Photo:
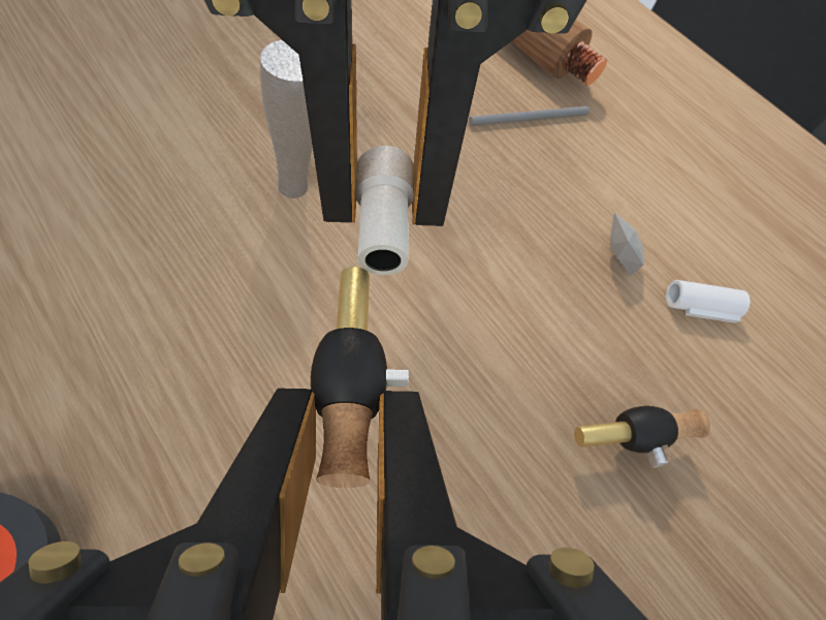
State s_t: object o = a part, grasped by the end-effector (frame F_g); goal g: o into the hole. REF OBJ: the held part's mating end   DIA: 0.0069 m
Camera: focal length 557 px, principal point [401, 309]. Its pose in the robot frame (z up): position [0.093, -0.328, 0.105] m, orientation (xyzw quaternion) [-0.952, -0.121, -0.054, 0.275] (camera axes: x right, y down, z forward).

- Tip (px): [354, 274]
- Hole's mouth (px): [383, 260]
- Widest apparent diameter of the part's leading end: 30 px
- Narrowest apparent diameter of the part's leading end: 17 px
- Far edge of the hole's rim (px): [382, 270]
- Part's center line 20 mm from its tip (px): [350, 351]
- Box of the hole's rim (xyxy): [366, 250, 399, 270]
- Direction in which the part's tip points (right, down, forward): [0.00, -0.85, 0.52]
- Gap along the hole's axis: 2.6 mm
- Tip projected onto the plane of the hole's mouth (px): [355, 265]
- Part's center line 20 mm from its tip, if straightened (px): [350, 351]
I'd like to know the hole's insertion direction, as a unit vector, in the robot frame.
[-0.20, 0.98, -0.01]
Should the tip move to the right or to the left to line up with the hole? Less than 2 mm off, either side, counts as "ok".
Right
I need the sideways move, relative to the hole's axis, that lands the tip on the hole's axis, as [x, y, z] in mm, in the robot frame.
[6.0, 1.2, 3.1]
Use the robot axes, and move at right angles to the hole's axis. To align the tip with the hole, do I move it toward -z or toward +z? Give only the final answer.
+z
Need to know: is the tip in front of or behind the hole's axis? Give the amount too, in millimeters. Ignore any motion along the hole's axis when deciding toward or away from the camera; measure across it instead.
Behind, 2.5 mm
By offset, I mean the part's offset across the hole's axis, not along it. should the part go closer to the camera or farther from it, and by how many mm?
closer to the camera, 2.5 mm
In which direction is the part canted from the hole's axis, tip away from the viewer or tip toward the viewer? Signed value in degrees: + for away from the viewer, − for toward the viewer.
0
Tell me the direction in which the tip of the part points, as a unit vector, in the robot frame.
[-0.20, 0.98, -0.01]
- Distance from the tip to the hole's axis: 6.9 mm
